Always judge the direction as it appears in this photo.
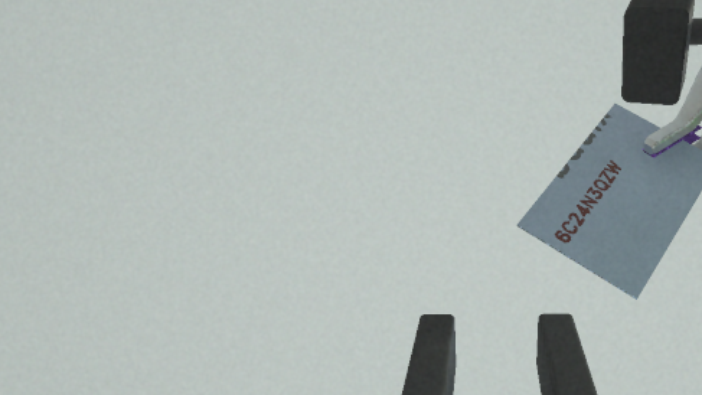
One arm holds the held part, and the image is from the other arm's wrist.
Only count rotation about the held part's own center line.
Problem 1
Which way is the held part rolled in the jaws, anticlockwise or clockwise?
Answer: Clockwise
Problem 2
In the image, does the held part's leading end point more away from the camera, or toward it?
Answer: Toward
